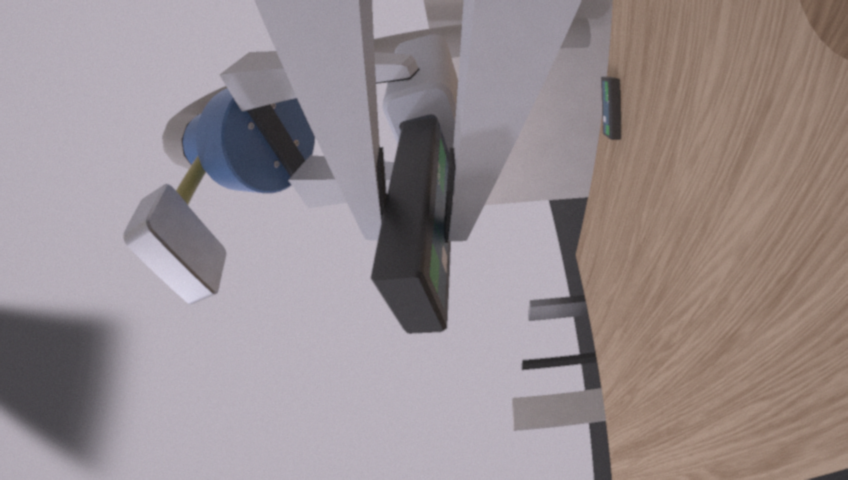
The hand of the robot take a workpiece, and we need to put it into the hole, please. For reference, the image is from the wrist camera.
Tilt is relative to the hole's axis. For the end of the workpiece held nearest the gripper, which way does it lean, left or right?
left

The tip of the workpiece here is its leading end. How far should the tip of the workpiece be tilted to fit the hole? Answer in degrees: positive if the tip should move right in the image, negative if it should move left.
-3°

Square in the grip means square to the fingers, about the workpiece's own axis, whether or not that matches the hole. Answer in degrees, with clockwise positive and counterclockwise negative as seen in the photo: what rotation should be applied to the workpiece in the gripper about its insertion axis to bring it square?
+16°

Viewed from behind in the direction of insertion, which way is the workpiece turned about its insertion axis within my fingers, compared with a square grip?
Anticlockwise

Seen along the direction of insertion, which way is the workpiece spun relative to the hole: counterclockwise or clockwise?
It's spun clockwise.
